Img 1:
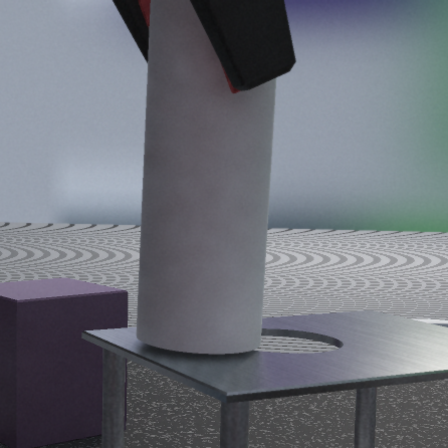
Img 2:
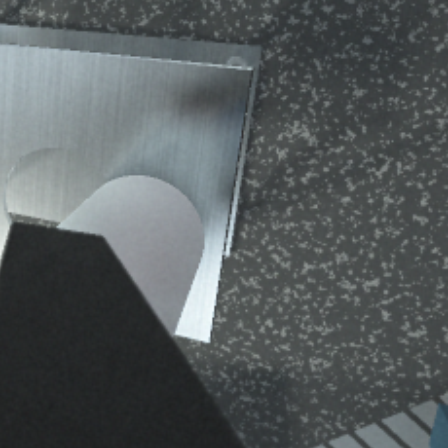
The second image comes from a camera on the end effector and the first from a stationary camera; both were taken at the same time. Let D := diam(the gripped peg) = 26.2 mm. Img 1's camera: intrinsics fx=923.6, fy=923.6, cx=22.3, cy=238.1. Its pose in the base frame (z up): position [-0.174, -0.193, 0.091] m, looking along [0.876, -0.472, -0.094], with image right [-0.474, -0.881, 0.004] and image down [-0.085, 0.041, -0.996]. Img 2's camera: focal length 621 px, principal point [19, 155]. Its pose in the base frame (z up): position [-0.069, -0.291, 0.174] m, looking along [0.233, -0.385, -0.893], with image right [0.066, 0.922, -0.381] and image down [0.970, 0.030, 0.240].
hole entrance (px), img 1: [279, 340]
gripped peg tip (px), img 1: [197, 338]
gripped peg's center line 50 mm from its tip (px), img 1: [209, 102]
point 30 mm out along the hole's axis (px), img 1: [283, 203]
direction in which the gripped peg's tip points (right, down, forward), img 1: [-0.03, 0.99, 0.12]
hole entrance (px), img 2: [57, 205]
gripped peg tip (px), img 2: [140, 235]
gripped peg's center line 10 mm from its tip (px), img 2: [129, 252]
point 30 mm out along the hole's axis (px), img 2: [2, 258]
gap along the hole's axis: 1.1 mm
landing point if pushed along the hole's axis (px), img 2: [141, 233]
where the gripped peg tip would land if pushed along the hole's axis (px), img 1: [197, 343]

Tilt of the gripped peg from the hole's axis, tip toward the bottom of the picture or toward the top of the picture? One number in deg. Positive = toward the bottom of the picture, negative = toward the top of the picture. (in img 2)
+2

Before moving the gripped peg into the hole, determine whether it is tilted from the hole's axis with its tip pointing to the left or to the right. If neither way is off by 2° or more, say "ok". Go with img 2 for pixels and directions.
ok

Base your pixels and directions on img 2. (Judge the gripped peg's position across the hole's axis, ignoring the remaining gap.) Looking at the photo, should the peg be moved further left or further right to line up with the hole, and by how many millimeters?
Further left, 18.8 mm

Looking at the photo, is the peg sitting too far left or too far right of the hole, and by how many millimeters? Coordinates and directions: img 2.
Too far right, 18.8 mm

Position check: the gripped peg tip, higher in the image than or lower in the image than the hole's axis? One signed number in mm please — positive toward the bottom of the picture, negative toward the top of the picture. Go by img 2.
+3.8

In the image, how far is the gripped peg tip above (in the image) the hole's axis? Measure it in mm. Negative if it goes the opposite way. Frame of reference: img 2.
-3.8

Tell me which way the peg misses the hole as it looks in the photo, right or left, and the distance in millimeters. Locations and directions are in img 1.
Left, 17.2 millimeters

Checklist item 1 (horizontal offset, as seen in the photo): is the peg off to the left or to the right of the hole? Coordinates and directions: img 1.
Left
